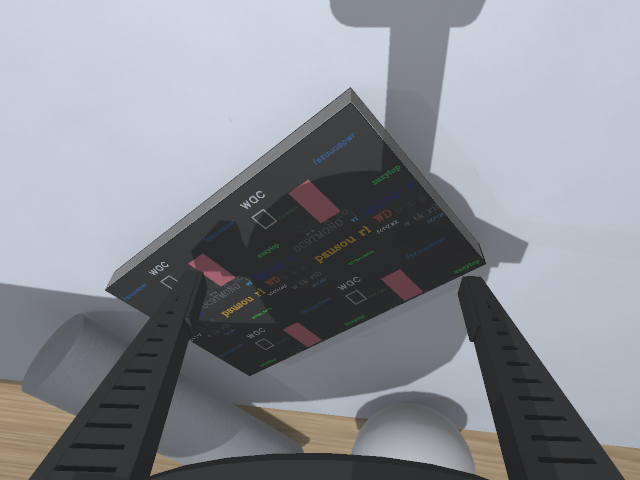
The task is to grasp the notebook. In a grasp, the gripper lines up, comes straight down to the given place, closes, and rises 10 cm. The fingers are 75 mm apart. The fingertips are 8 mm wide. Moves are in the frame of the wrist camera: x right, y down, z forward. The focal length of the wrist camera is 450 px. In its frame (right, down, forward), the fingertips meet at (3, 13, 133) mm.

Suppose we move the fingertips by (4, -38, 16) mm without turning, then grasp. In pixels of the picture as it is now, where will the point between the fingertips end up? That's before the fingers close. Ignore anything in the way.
(343, 163)

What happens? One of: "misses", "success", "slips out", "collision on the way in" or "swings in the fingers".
slips out

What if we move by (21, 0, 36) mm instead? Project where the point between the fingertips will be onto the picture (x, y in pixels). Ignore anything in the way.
(383, 273)

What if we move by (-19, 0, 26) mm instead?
(276, 275)
